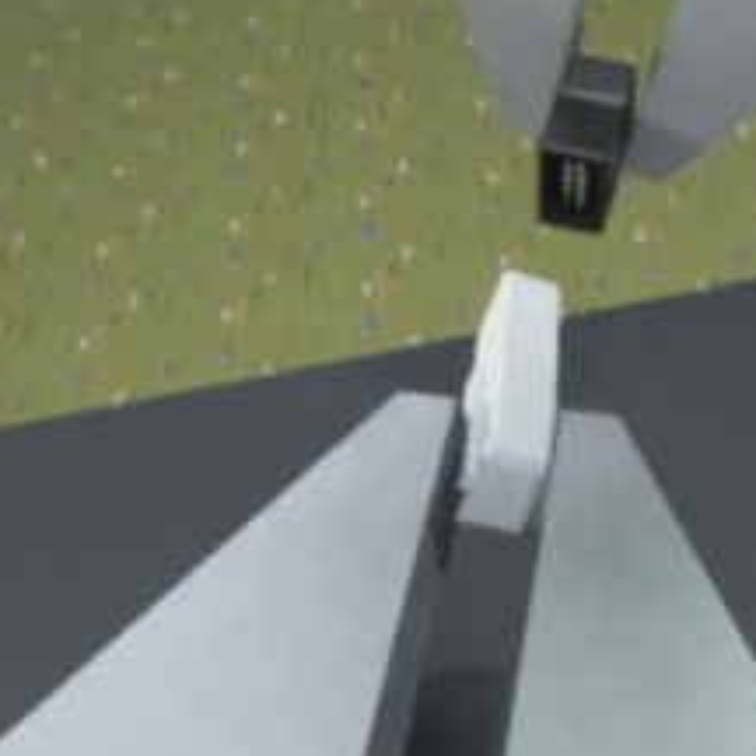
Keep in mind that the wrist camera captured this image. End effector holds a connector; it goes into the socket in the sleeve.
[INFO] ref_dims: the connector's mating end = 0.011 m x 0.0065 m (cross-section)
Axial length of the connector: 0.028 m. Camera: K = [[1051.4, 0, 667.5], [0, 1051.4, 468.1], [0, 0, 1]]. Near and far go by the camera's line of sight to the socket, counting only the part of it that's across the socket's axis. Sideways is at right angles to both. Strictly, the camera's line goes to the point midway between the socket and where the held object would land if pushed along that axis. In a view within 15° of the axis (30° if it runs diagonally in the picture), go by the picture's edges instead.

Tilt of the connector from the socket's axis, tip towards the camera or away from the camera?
away
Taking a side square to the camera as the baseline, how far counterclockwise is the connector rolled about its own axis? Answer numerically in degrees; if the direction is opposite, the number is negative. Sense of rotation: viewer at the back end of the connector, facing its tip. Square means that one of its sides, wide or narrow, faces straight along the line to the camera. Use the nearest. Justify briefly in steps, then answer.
Across its tip, its midline runs from (492, 303) to (544, 318)
Square to the camera, that would run from (490, 308) to (546, 313)
So it's rolled about 15° clockwise
=> -15
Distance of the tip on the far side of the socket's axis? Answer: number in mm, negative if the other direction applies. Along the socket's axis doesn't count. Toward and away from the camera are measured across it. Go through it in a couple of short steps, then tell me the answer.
Tip at (518, 311), socket at (570, 192)
Gap along the axis ≈ 28.8 mm
Pushed straight in, it lands at (573, 163)
Its miss has a component of 27.9 px towards the camera
Scale that way ≈ 5.73 px/mm
Offset = 27.9 / 5.73 = 4.9 mm
=> -4.9
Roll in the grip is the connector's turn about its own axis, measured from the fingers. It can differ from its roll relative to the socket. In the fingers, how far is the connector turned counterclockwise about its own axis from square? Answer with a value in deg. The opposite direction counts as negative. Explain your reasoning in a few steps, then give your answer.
Across its tip, its midline runs from (492, 303) to (544, 318)
Square in the fingers, that would run from (490, 309) to (546, 312)
So it's rolled about 19° clockwise
=> -19
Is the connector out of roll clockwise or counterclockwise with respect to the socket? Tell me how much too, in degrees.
clockwise, 18°
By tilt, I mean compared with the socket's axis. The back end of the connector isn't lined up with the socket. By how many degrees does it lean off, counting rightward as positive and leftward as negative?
+11°
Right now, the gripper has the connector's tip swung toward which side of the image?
Left
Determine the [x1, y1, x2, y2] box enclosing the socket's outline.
[545, 153, 596, 229]
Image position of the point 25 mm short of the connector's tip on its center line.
(507, 472)
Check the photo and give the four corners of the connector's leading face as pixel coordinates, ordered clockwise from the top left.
(506, 269), (560, 285), (529, 349), (478, 335)
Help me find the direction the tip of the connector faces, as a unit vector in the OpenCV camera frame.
[-0.04, -0.77, 0.64]
